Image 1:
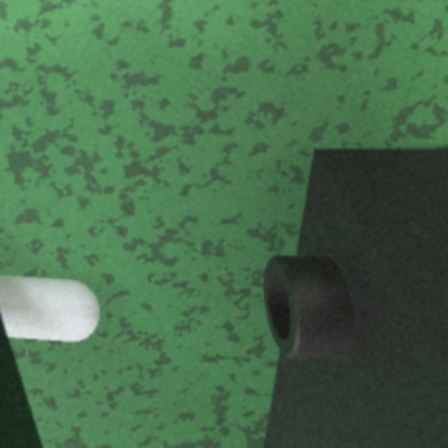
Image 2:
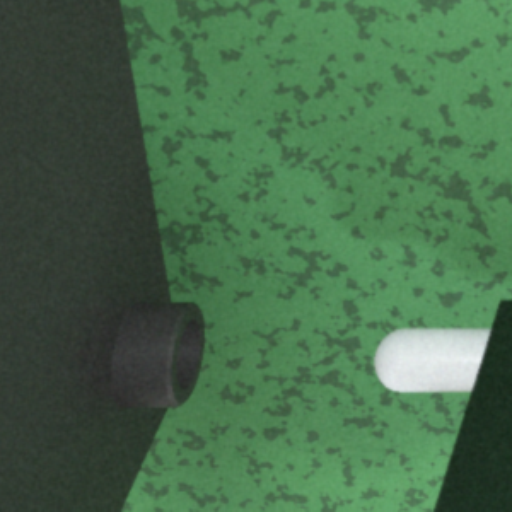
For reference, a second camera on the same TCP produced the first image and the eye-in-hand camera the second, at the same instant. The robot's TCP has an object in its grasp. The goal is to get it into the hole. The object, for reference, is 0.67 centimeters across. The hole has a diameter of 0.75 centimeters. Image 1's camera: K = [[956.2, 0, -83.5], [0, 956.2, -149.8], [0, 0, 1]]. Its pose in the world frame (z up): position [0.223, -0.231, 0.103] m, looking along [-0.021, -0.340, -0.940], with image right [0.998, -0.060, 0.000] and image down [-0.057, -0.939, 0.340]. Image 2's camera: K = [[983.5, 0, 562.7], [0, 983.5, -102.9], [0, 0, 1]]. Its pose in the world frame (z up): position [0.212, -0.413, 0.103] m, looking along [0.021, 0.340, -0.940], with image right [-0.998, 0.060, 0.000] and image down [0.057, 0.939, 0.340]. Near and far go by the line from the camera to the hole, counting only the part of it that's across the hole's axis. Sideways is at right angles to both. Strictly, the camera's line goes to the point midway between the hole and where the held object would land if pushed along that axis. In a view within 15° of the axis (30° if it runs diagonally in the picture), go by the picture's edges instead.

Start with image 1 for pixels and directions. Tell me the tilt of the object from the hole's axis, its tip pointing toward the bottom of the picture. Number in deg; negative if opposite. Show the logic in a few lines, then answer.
Tip at (98, 311)
10 mm back along its center line: (15, 306)
If it were straight, that would be at (16, 311)
The difference has a component of 5.6 px toward the top of the picture
At about 9.16 px/mm, that's 5.6 / 9.16 = 0.6 mm
Its back end leans asin(0.6 / 10) = 3° that way, so its tip points toward the bottom of the picture
Answer: +3

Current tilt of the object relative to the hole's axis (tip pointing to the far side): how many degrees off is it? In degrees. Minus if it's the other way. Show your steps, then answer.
If it were straight, the object would be seen about 80° from end-on
It's seen about 80° from end-on
Its back end leans 80 - 80 = 0°
Answer: 0

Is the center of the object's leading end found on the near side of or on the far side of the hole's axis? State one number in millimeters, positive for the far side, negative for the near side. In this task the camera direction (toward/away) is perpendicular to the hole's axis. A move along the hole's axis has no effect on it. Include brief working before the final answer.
Image 1: tip at (98, 311), hole at (278, 305)
Image 2: tip at (375, 359), hole at (188, 353)
Let g be the gap along the axis, d the offset away from image 1's camera, and s the offset downward in image 1
s ≈ 0.7 mm
In image 1 it looks 20.8 mm out along the axis: 0.95 g + 0.32 d = 20.8
In image 2 it looks 0.6 mm across the axis (down is positive): -1.0 d + 0.01 s = 0.6
Solving: g = 22.1 mm, d = -0.6 mm
Answer: -0.6

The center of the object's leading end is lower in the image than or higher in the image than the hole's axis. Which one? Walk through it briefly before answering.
Tip at (98, 311), hole at (278, 305)
Gap along the axis ≈ 22.1 mm
Pushed straight in, it lands at (281, 311)
Its miss has a component of 6.2 px toward the bottom of the picture
Scale that way ≈ 9.22 px/mm
Offset = 6.2 / 9.22 = 0.7 mm
Answer: lower

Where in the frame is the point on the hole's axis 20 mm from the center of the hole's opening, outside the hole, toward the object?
(114, 305)

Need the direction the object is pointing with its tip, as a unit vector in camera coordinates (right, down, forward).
[1.00, 0.05, -0.03]

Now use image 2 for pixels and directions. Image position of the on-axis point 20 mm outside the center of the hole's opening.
(358, 353)

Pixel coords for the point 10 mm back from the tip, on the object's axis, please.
(461, 359)

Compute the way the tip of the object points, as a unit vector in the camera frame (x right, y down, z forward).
[-1.00, -0.02, -0.06]

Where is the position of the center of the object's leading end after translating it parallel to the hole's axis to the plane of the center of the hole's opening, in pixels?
(186, 359)

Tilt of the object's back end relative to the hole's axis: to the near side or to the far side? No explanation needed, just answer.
far side

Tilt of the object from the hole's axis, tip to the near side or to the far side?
near side
